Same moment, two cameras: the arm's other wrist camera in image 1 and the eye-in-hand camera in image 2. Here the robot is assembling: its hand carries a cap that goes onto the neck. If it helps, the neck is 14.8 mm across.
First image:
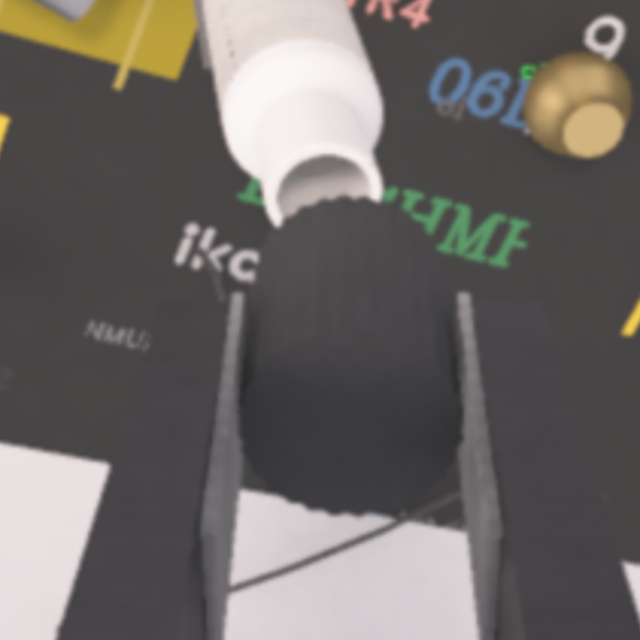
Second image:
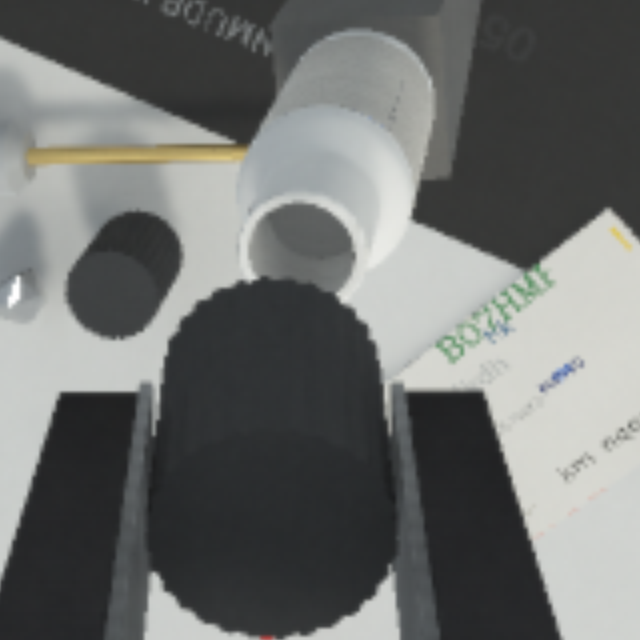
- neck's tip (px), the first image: (324, 195)
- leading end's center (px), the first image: (350, 280)
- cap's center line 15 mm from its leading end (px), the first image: (350, 355)
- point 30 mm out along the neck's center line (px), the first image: (363, 340)
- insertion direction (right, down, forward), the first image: [-0.16, -0.49, 0.86]
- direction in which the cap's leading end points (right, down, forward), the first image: [-0.01, -0.41, 0.91]
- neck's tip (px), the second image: (301, 253)
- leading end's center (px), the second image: (271, 373)
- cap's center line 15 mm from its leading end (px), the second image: (272, 457)
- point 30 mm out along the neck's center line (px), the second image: (257, 365)
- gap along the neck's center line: 23.8 mm
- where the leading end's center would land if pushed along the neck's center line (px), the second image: (304, 284)
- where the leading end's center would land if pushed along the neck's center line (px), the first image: (320, 170)
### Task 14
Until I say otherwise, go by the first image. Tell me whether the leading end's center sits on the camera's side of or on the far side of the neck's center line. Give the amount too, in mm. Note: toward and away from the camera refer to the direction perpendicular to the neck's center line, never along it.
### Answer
3.7 mm to the camera's side
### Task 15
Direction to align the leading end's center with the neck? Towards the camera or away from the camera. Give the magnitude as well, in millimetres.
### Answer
3.7 mm away
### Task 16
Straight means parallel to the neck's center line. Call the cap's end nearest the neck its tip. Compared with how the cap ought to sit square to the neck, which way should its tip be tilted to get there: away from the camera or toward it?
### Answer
Toward it
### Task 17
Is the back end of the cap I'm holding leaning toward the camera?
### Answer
Yes.
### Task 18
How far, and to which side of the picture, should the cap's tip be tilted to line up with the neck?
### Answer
8° to the left
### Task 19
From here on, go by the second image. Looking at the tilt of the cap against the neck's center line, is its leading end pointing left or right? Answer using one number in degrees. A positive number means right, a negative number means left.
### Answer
-10
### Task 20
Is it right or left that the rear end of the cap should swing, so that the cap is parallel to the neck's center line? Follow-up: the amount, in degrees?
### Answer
10 degrees left
